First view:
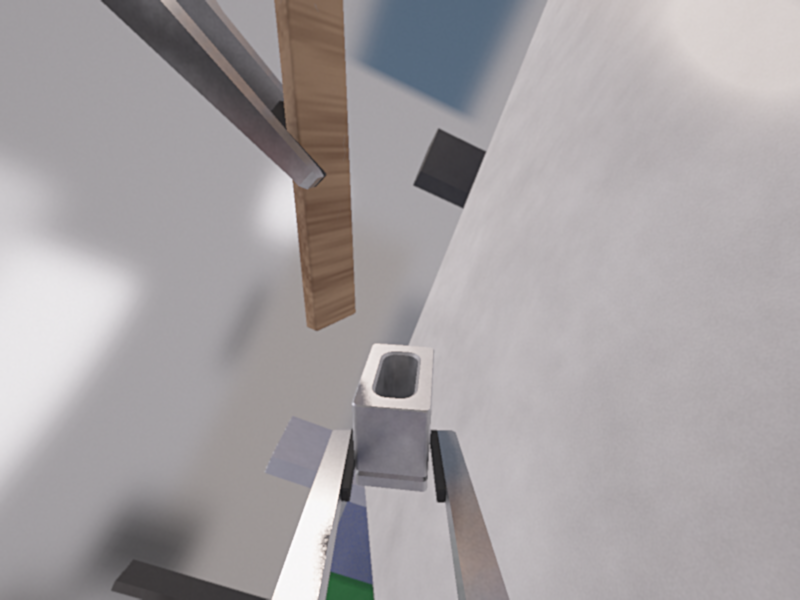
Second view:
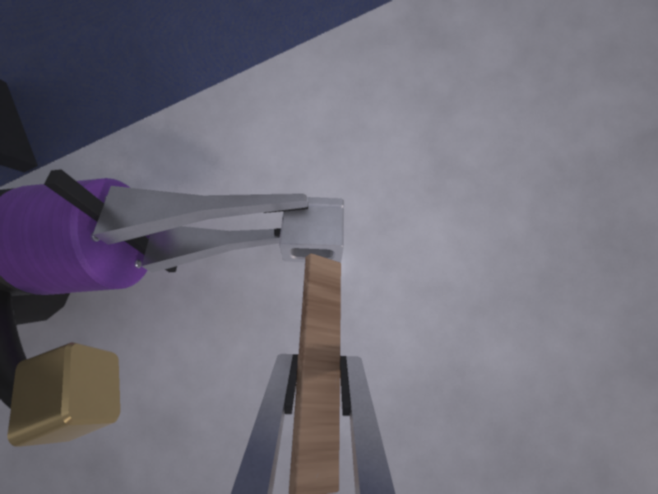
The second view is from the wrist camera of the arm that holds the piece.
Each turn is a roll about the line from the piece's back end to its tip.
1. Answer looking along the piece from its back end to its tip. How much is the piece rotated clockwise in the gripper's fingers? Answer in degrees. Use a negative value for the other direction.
31
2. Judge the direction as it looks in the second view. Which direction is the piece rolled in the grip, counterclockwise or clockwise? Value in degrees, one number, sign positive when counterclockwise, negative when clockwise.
-31
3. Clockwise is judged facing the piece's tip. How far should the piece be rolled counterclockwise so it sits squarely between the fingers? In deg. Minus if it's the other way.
-31
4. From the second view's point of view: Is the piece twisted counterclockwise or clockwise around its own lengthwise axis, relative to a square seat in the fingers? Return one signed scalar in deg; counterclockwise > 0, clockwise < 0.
-31
